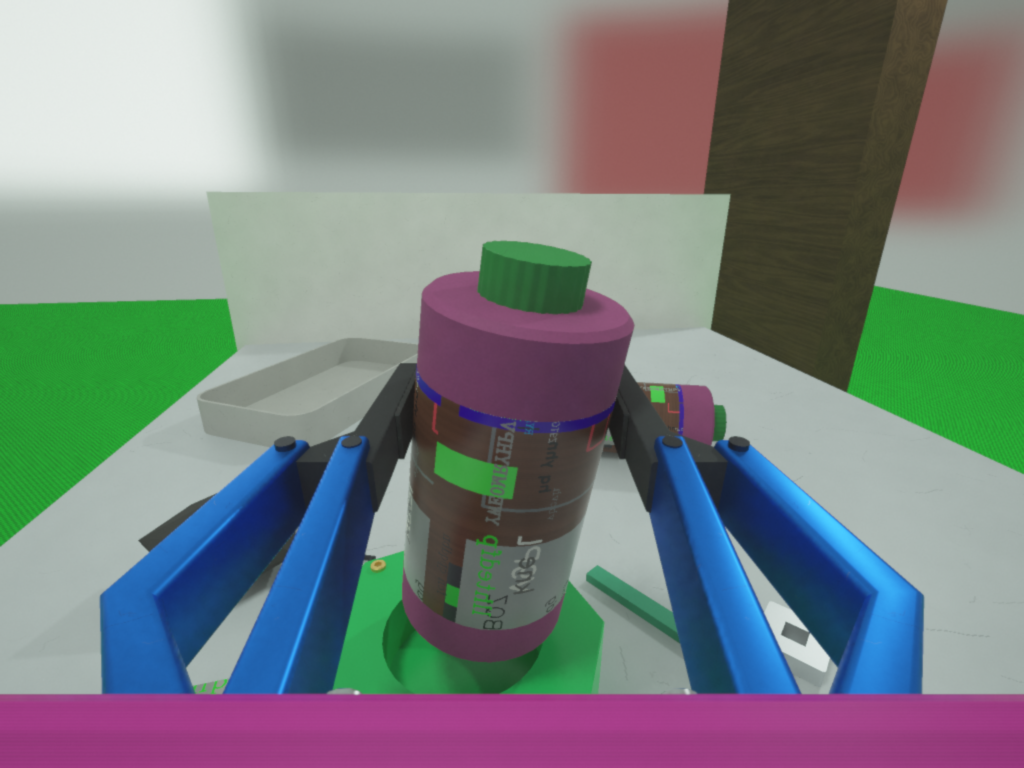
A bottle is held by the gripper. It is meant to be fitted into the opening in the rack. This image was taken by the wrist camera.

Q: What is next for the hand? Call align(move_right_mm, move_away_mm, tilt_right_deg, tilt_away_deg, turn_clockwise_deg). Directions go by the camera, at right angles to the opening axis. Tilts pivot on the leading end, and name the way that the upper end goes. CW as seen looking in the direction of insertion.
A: align(-7.1, -0.7, -7, 5, 0)
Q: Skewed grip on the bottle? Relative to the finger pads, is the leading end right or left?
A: Left
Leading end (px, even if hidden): [482, 591]
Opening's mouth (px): [464, 627]
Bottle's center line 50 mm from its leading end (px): [500, 480]
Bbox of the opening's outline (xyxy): [382, 571, 543, 703]
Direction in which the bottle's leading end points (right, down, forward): [-0.14, 0.90, 0.42]
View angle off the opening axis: 44°
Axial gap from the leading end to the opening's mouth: 15.8 mm
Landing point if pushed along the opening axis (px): [483, 624]
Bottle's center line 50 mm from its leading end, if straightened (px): [479, 472]
